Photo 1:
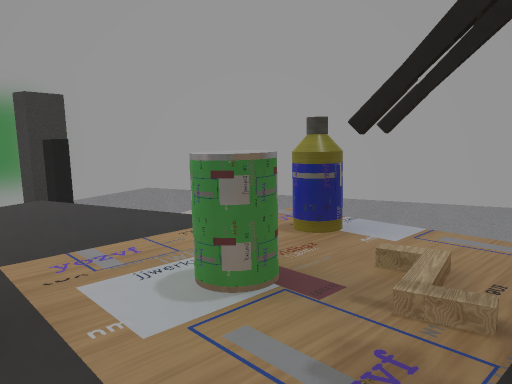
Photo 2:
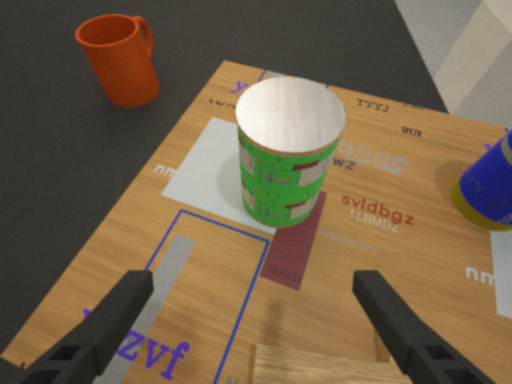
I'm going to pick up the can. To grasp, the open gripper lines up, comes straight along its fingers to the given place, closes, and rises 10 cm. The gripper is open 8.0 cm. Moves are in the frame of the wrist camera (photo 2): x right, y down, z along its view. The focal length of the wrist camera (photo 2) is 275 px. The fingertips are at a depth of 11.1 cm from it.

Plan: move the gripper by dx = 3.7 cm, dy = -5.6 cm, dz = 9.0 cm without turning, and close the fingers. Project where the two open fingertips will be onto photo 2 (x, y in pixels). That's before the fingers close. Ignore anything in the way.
[250, 164] and [359, 165]

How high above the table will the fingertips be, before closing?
8.0 cm

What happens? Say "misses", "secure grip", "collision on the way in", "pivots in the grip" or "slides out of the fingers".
collision on the way in
